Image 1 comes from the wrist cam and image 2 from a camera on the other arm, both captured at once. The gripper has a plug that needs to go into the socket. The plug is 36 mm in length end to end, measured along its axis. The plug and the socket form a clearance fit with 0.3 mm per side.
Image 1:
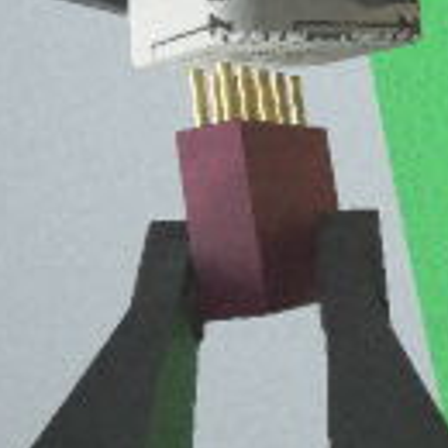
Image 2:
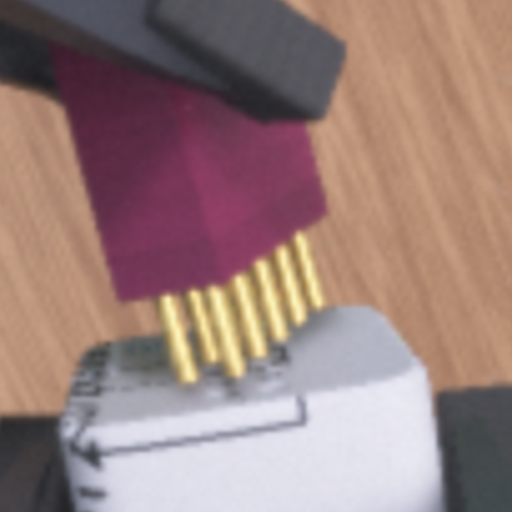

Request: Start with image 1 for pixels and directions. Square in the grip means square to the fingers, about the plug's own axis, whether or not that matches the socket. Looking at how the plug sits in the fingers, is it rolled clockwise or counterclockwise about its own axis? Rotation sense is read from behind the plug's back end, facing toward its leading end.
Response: counterclockwise

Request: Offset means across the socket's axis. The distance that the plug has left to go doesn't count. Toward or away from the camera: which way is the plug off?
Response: Away from the camera

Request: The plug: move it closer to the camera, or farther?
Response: Closer

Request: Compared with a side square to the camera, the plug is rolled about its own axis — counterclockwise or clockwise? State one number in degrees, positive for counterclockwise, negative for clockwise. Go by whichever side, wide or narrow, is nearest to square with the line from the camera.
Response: 31

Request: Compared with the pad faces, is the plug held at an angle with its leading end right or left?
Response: left

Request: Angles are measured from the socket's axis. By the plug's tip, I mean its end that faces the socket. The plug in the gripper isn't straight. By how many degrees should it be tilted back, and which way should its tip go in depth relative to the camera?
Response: 6°, tip toward the camera

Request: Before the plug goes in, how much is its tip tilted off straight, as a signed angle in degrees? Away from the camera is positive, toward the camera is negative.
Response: +6°

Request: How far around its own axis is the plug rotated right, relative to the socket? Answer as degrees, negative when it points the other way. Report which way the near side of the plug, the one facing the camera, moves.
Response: 28

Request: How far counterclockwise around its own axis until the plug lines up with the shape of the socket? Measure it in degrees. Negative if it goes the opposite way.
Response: 28
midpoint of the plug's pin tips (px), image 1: (247, 74)
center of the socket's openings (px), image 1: (257, 56)
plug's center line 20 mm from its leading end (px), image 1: (265, 202)
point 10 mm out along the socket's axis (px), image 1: (262, 121)
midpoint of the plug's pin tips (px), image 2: (255, 340)
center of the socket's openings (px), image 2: (242, 365)
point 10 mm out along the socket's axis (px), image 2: (226, 267)
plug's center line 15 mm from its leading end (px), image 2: (214, 194)
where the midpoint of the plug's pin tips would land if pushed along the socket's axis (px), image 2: (259, 364)
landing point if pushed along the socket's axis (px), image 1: (245, 58)
